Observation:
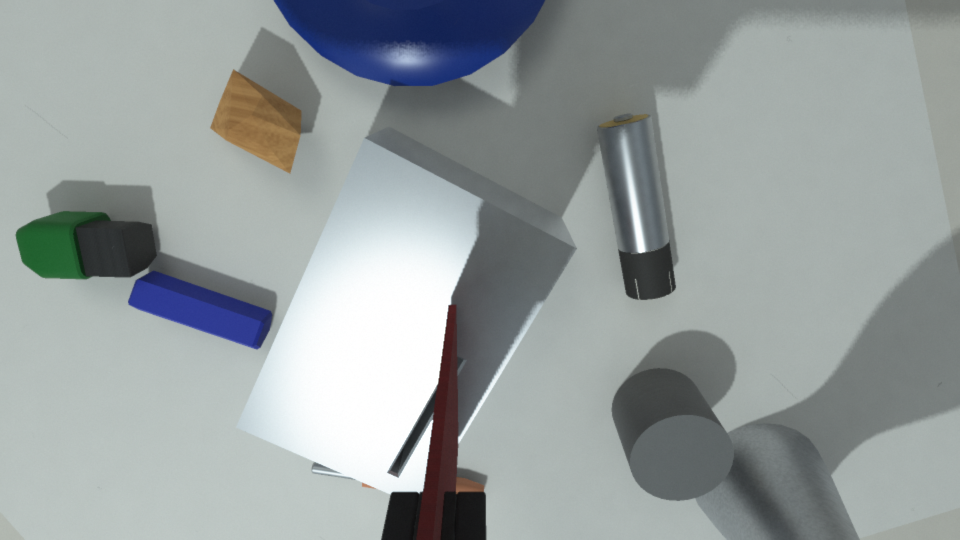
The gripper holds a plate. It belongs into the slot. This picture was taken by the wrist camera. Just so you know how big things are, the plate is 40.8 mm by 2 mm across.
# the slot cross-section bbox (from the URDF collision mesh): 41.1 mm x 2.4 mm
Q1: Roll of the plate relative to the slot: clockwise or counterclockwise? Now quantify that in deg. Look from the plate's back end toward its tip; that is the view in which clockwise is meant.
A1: counterclockwise, 28°
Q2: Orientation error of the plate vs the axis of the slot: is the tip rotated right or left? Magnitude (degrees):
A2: left, 1°
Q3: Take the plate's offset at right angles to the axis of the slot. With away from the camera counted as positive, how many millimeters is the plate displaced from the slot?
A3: -15.2 mm
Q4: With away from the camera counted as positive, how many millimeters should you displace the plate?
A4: 15.2 mm
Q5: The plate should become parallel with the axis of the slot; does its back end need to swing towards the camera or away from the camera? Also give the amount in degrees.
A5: towards, 1°
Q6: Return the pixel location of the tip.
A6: (453, 376)
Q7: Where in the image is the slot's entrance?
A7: (425, 418)
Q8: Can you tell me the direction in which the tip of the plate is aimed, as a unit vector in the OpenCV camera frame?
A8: [0.00, -0.34, 0.94]
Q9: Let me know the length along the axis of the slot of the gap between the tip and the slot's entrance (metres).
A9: 0.0016 m
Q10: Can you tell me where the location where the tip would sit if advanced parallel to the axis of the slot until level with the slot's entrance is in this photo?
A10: (454, 373)
